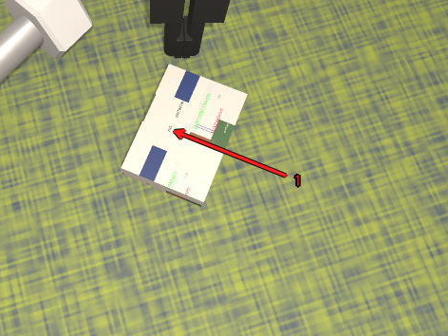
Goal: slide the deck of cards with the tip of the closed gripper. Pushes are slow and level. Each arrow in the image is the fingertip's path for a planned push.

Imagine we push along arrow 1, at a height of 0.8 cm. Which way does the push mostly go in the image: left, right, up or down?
left

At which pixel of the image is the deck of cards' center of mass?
[184, 134]

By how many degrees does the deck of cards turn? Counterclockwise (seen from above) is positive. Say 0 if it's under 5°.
0
